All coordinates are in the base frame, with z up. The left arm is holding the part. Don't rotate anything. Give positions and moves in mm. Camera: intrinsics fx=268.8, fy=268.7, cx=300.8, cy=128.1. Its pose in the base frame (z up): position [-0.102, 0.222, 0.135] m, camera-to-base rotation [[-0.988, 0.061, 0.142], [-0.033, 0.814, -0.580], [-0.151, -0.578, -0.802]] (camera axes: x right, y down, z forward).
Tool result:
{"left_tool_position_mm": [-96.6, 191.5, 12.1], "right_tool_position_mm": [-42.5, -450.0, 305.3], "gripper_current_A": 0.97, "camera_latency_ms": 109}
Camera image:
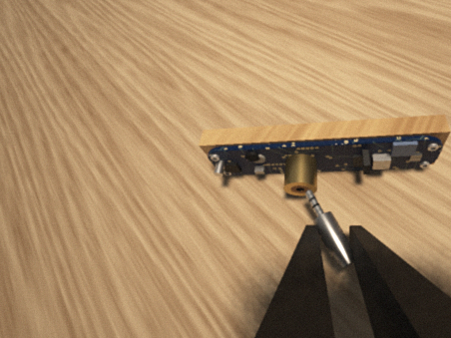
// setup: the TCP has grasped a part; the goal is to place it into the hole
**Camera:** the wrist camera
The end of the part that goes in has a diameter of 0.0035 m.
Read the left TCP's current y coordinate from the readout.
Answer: 191.5
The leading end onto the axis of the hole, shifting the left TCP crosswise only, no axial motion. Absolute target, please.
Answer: [-92.6, 191.5, 9.9]
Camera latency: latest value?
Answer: 109 ms
